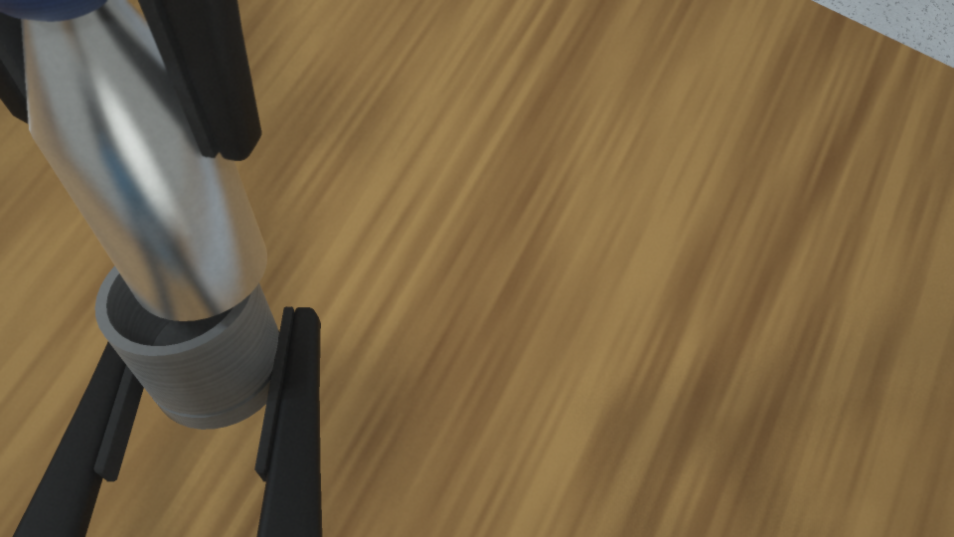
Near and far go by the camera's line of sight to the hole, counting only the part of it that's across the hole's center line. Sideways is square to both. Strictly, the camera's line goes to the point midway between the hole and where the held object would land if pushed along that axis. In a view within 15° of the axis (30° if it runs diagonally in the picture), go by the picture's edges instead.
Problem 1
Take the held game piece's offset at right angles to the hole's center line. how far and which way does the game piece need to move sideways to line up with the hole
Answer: 4.4 mm left

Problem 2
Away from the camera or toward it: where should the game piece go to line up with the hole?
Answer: Away from it

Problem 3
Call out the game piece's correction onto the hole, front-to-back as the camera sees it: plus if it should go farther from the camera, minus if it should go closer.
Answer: +3.0 mm
